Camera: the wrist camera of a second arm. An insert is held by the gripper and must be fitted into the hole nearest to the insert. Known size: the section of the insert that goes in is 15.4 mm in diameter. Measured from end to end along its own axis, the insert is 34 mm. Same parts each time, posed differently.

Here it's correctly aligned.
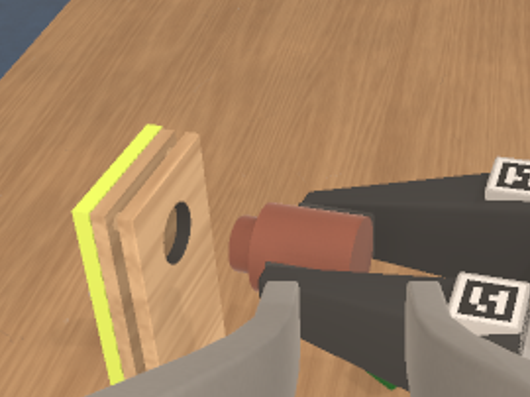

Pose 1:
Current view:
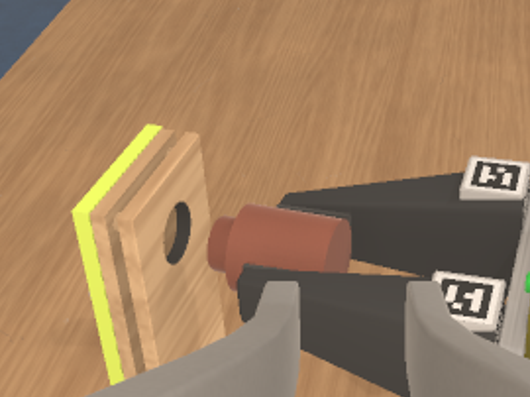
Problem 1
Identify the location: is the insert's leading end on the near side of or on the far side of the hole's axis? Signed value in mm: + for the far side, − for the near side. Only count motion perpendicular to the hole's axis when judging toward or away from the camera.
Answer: 1.7
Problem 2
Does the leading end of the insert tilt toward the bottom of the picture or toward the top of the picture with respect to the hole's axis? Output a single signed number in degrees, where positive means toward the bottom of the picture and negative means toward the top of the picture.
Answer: -1
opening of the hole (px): (177, 233)

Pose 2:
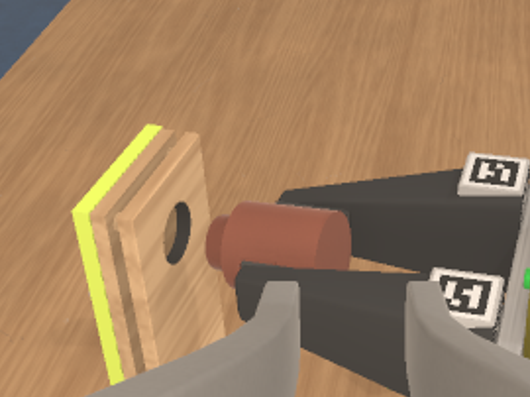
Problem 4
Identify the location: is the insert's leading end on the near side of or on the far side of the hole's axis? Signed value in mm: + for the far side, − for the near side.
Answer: 2.7
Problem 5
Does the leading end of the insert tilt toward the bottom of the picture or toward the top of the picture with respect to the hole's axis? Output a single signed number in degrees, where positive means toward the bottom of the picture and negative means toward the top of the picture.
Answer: 1
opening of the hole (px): (177, 233)

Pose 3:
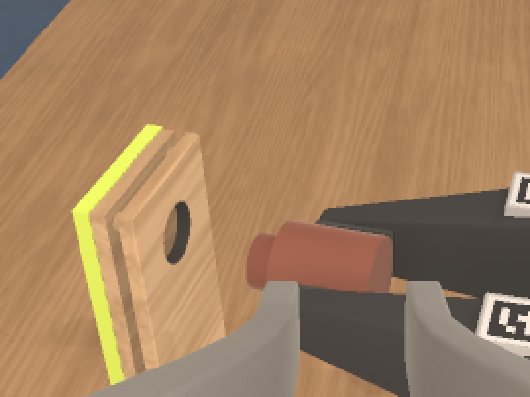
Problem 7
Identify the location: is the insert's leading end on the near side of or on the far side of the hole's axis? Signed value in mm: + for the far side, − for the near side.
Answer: -1.3
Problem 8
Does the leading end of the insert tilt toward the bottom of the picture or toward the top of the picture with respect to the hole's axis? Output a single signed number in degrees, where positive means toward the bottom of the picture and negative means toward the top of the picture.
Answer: -1
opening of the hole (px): (177, 233)

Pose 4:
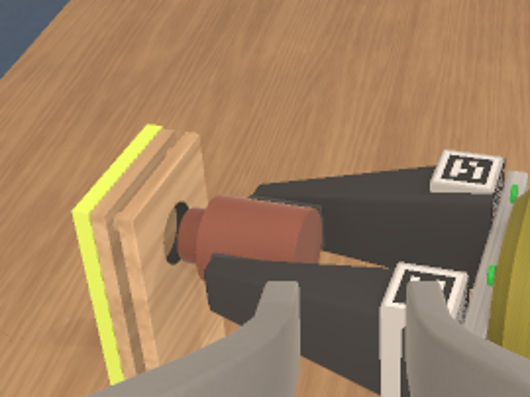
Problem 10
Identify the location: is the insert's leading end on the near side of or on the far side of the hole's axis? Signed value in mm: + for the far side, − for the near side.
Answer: 0.0
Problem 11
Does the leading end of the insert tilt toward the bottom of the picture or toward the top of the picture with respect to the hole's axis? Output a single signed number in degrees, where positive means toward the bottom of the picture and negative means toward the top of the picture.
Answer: 0
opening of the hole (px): (177, 233)

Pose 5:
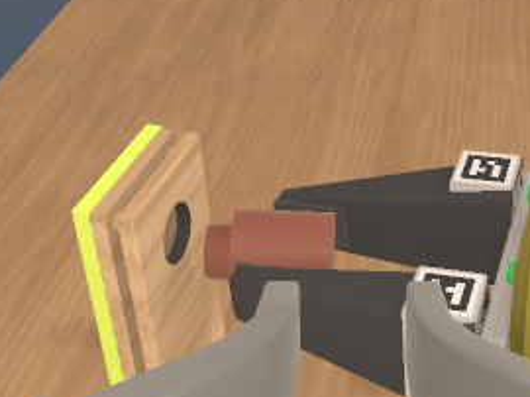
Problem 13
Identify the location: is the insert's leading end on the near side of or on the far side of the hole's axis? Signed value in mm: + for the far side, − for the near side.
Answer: 3.7
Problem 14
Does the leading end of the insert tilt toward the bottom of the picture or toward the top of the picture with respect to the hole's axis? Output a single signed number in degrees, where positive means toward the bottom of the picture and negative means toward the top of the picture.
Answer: 7
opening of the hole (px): (177, 233)

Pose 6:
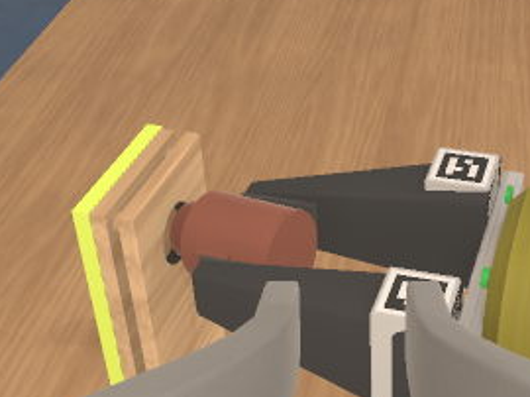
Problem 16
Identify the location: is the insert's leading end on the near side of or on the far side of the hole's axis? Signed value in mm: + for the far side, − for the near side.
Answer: -0.7
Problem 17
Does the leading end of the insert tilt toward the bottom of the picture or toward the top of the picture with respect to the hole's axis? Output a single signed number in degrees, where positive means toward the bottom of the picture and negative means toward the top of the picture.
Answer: -5
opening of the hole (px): (177, 233)
